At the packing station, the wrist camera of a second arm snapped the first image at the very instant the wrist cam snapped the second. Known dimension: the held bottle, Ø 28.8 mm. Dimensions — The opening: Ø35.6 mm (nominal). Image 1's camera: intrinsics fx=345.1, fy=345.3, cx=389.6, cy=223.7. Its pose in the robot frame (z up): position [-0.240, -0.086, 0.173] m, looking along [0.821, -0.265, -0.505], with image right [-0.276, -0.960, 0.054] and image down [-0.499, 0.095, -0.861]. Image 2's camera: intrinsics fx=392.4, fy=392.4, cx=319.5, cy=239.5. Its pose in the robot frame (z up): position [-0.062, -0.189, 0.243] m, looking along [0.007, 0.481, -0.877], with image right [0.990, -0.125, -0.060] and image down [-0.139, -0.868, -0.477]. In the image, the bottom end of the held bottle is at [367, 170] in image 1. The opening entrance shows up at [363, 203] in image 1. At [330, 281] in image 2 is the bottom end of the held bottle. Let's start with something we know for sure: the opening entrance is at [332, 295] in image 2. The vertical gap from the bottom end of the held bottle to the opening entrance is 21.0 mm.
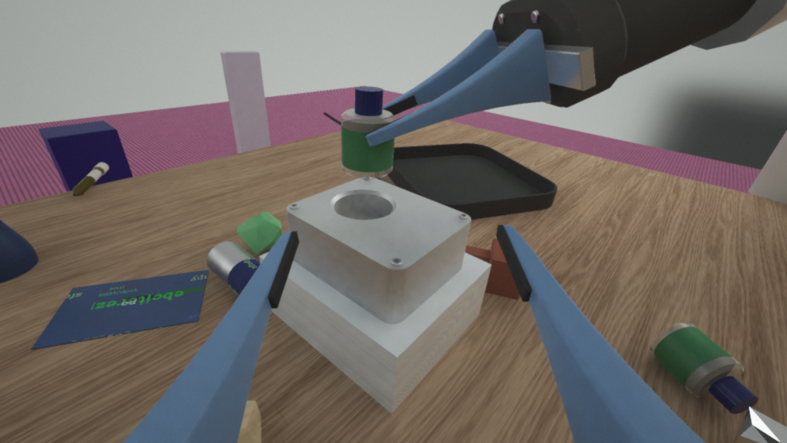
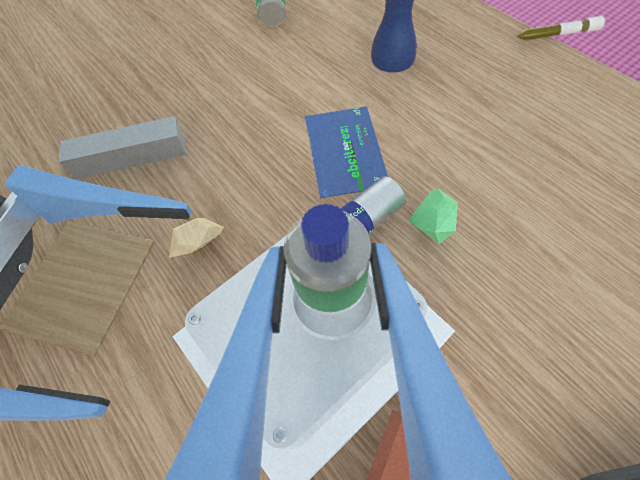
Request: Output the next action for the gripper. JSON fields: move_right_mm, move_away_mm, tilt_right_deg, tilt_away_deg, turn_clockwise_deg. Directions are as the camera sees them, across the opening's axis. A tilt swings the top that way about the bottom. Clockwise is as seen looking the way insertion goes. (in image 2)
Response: {"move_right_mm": 0.1, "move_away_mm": 1.8, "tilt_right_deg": 0, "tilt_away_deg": 0, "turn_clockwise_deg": 0}

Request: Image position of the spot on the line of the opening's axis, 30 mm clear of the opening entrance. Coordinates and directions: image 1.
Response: [364, 155]

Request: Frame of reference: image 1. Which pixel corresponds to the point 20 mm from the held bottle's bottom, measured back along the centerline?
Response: [368, 136]

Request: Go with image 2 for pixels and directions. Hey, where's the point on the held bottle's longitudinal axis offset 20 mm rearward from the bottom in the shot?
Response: [328, 259]

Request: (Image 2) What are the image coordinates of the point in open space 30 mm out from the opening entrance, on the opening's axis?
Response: [329, 267]

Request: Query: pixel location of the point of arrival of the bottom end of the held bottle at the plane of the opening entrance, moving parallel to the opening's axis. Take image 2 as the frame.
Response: [332, 299]

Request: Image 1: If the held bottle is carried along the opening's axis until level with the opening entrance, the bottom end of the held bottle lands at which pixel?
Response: [366, 203]
